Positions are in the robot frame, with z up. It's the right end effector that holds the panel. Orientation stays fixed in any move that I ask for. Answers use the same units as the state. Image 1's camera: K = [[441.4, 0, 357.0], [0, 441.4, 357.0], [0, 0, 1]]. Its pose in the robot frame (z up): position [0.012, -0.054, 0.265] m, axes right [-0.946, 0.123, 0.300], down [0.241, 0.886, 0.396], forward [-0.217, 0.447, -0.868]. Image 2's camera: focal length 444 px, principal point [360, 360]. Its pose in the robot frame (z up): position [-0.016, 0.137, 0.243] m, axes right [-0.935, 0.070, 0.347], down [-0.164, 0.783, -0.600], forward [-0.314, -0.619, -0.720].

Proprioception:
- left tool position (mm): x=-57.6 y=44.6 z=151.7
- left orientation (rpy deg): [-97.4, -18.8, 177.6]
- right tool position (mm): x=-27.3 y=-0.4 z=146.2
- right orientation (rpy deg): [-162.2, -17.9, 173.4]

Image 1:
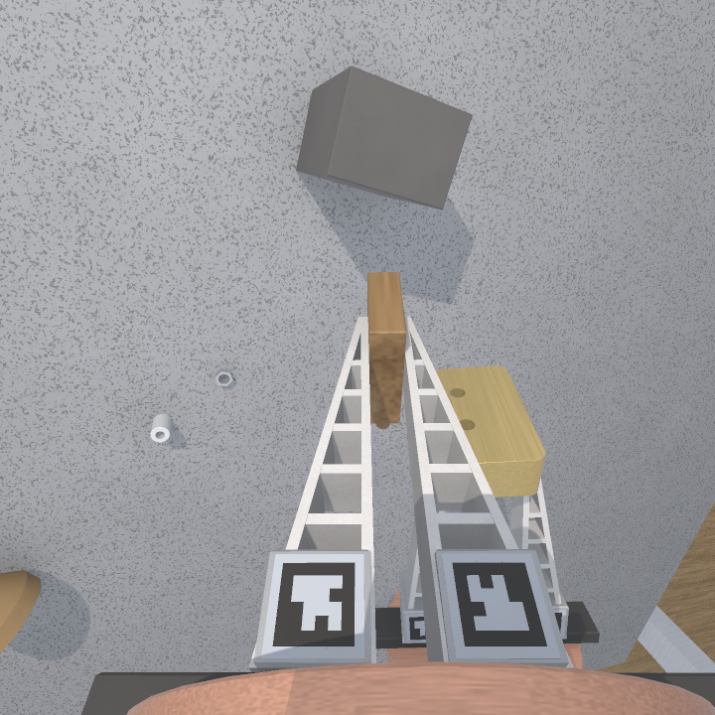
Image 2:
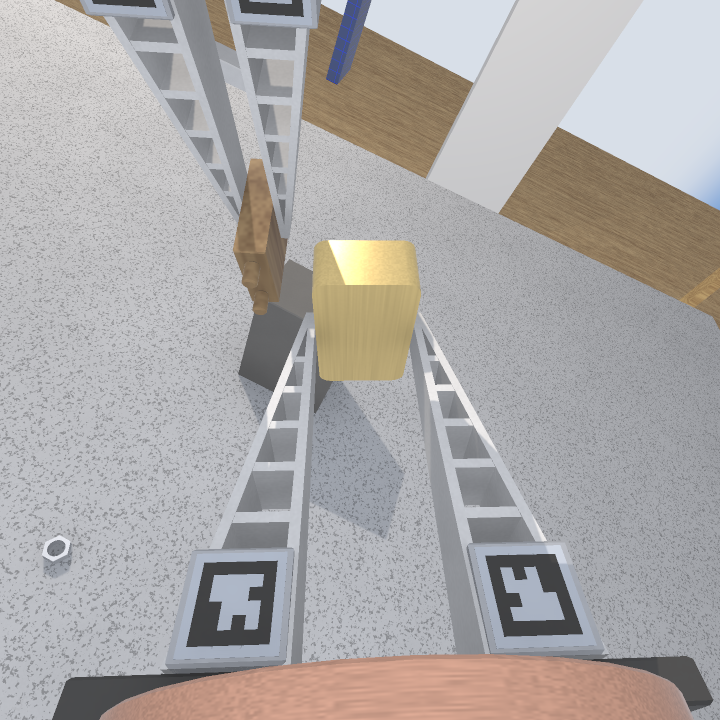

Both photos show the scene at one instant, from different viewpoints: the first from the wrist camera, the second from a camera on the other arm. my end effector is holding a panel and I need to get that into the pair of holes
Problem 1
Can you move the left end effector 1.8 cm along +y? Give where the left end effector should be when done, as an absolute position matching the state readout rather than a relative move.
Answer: x=-57.6 y=62.6 z=151.7
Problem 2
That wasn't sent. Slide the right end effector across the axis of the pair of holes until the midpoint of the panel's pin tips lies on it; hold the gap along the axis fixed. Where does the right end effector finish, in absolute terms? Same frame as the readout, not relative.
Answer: x=-52.8 y=0.9 z=156.7
